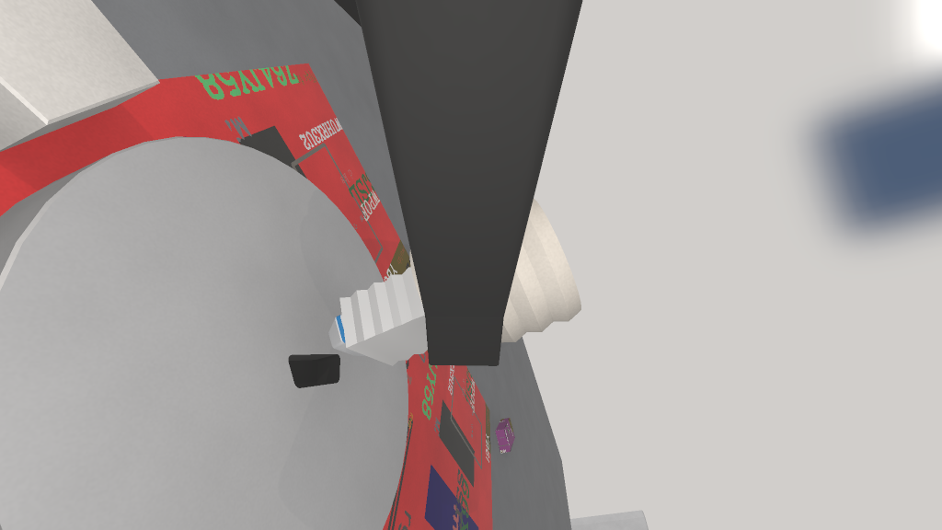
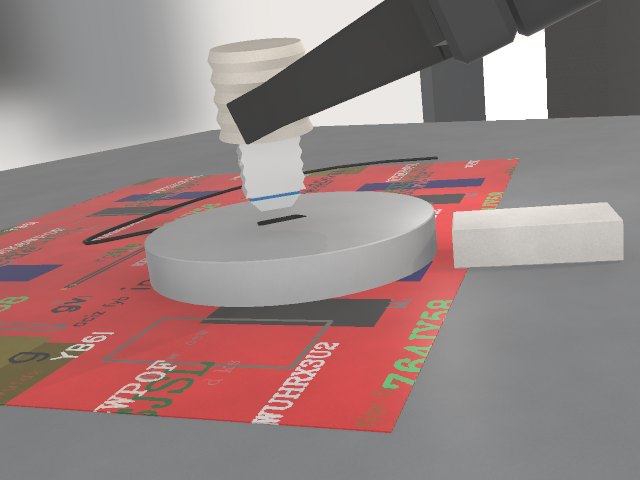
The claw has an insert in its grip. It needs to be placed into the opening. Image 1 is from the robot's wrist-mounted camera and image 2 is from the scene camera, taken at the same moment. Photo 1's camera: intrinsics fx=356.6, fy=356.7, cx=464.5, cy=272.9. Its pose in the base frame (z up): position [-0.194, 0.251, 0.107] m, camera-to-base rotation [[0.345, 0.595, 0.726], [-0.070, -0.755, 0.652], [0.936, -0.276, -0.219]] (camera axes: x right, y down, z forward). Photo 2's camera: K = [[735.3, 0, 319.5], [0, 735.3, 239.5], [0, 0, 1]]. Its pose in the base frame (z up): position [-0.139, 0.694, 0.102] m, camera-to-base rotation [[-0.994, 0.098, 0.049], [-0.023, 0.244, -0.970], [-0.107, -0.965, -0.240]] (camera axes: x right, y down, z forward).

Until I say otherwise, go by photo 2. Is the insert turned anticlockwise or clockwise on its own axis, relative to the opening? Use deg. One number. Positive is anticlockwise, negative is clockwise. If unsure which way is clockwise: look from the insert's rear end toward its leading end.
-13
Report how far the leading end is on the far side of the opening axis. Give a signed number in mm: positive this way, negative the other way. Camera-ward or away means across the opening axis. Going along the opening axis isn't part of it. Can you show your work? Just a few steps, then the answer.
Photo 2: leading end at (275, 207), opening at (280, 219)
Photo 1: leading end at (343, 344), opening at (317, 369)
Let g be the gap along the axis, d the offset away from photo 2's camera, and s the offset to the right in photo 2
s ≈ -1.6 mm
In photo 2 it looks 6.7 mm out along the axis: 0.98 g + 0.21 d = 6.7
In photo 1 it looks -6.5 mm across the axis (down is positive): 0.89 d - 0.45 s = -6.5
Solving: g = 8.6 mm, d = -8.1 mm
Answer: -8.1
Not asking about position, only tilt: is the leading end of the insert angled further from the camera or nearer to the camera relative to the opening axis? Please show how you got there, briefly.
If it were straight, the insert would be seen about 79° from end-on
It's seen about 71° from end-on
Its rear end leans 79 - 71 = 8° nearer to the camera, so its leading end points further from the camera
Answer: Further
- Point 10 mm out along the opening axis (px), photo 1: (342, 363)
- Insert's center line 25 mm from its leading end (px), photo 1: (403, 319)
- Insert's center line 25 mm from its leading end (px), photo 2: (269, 160)
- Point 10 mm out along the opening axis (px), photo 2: (278, 201)
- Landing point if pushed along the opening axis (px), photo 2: (277, 223)
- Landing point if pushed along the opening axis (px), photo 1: (323, 349)
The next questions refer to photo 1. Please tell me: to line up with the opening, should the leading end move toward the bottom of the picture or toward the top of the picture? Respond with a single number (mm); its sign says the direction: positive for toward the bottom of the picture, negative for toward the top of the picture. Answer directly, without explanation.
6.4
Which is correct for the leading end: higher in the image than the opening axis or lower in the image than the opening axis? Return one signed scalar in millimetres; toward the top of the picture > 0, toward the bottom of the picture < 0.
6.4
